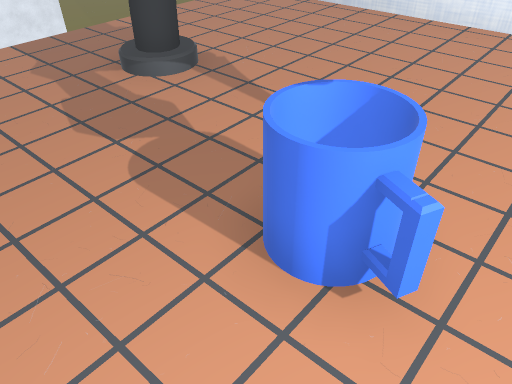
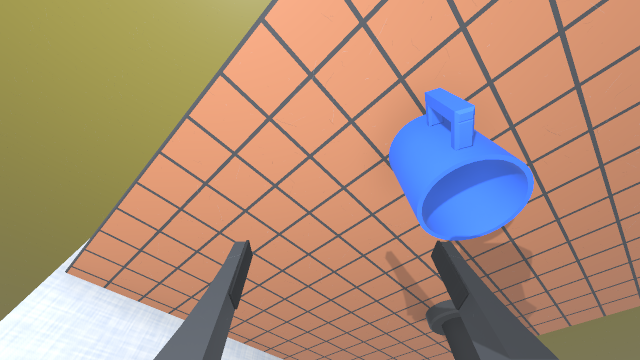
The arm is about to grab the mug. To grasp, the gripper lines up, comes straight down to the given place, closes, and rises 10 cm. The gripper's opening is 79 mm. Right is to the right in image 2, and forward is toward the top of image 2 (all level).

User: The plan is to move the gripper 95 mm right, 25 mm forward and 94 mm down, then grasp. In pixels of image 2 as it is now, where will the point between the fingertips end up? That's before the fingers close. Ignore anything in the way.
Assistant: (467, 118)

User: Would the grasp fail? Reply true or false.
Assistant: false

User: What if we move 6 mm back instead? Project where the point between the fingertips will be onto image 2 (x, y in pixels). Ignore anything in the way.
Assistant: (341, 257)

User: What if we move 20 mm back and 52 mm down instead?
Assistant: (334, 205)

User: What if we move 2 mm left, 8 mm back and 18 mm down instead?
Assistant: (335, 230)

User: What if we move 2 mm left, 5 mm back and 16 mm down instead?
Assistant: (335, 229)
